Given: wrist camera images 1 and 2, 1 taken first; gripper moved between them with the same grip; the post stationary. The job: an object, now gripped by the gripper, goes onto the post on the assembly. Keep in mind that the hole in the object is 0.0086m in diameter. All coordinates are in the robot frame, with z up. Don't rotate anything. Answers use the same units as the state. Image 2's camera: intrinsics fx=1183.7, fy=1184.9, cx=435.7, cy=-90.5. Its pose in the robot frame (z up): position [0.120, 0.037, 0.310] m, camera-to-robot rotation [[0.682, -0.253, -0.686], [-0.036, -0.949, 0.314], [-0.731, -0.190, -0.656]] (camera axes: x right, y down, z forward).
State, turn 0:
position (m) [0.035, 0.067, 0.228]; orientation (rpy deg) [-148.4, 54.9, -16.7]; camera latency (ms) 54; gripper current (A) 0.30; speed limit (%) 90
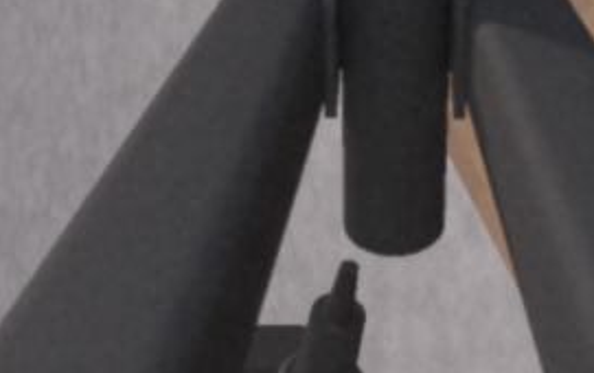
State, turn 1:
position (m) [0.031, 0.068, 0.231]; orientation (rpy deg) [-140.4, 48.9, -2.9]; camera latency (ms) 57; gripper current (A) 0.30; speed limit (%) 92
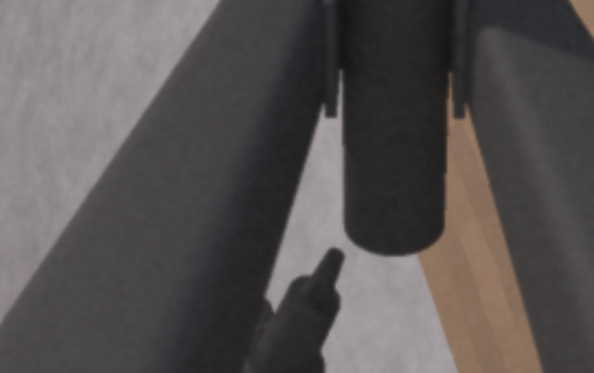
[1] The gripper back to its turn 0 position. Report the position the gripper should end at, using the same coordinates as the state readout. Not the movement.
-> [0.035, 0.067, 0.228]

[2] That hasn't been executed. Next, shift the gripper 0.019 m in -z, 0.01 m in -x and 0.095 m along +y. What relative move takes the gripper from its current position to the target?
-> [-0.010, 0.095, -0.019]

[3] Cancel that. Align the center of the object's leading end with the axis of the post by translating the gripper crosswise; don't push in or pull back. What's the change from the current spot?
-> [-0.003, 0.004, 0.001]
